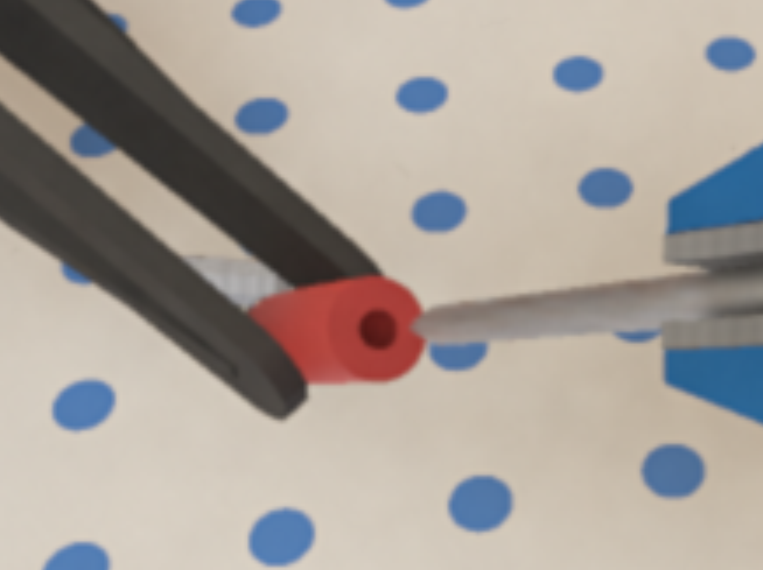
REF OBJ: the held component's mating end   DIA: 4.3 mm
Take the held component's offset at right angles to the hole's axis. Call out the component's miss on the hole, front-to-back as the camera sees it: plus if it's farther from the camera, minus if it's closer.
+1.4 mm
